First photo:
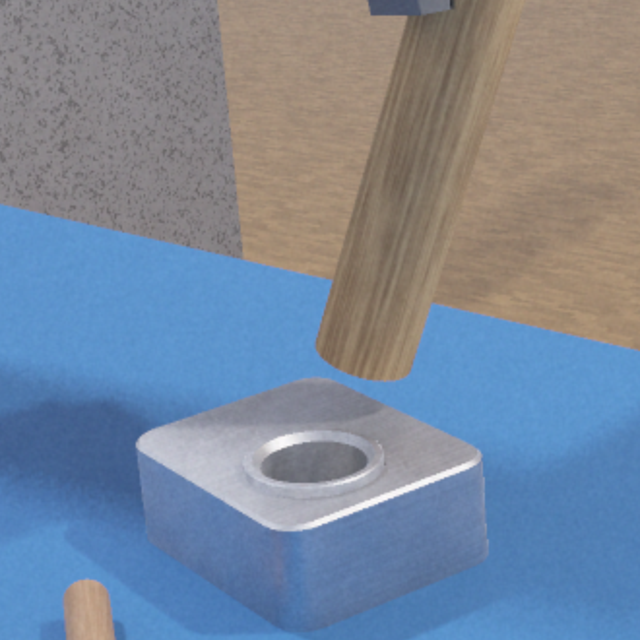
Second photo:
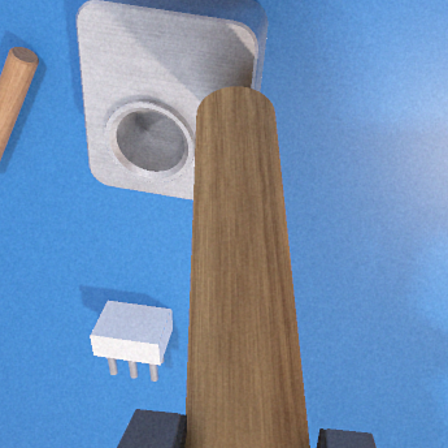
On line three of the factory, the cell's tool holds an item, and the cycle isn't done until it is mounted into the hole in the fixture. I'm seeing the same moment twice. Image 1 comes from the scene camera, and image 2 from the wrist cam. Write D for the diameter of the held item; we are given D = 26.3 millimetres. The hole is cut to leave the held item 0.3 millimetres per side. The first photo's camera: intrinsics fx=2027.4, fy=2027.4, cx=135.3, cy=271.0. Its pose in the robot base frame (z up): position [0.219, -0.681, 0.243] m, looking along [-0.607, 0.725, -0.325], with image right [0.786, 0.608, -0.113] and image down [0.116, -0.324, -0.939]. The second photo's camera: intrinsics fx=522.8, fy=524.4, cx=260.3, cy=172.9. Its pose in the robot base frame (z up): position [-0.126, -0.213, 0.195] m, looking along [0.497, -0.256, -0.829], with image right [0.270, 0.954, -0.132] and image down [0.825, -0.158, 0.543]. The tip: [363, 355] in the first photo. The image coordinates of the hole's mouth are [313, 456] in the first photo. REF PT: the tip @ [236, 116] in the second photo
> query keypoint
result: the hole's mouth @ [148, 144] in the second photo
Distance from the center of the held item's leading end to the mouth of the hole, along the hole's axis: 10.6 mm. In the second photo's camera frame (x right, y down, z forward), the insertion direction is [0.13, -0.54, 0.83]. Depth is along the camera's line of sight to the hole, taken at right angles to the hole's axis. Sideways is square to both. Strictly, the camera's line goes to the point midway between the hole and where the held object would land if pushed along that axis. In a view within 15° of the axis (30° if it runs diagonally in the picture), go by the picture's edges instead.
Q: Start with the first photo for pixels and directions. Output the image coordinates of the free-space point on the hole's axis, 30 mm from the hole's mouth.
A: [302, 344]
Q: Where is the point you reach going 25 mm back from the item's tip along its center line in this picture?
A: [387, 272]
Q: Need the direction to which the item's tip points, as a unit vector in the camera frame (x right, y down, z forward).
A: [-0.21, 0.88, 0.43]
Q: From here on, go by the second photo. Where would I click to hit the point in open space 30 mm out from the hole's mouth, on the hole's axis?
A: [120, 190]
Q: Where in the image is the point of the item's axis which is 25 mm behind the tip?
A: [238, 174]
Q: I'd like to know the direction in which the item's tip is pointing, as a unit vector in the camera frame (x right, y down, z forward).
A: [-0.05, -0.76, 0.64]
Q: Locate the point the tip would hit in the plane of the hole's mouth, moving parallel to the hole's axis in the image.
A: [241, 103]
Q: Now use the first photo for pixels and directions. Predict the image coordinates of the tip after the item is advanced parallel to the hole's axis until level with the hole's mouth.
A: [366, 392]
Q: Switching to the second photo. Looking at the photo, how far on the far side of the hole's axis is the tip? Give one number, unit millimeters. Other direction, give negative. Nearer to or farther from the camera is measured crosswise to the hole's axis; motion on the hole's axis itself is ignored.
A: -34
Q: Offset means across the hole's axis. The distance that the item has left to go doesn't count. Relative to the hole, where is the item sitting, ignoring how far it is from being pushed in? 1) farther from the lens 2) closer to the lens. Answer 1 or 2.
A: 2
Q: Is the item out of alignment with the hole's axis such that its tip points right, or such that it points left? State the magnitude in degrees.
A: 17 degrees left
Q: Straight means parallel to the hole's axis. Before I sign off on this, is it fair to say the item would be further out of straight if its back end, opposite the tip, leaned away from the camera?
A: Yes
